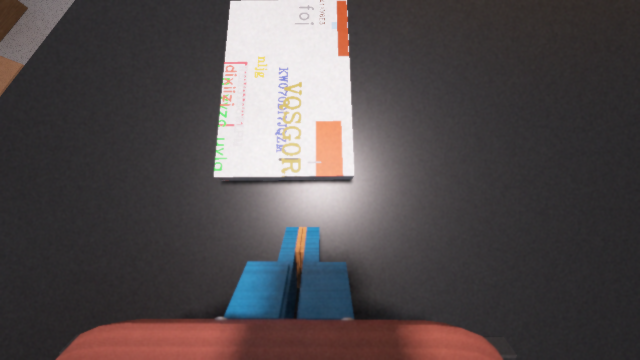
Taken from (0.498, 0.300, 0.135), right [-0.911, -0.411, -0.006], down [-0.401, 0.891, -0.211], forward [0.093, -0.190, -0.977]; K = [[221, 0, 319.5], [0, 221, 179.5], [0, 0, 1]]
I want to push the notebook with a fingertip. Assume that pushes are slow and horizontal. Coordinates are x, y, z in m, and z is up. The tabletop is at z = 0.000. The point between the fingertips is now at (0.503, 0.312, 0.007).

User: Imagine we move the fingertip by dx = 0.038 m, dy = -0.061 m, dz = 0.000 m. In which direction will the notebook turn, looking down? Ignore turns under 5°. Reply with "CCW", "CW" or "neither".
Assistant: neither

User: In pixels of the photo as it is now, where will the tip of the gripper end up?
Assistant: (290, 127)

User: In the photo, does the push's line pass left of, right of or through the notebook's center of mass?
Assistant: Through it

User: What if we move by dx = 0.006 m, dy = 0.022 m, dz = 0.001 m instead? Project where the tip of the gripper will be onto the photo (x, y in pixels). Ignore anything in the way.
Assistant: (275, 277)

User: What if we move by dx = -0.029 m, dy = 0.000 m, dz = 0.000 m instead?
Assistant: (351, 266)

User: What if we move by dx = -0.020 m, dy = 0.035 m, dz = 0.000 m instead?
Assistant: (308, 323)
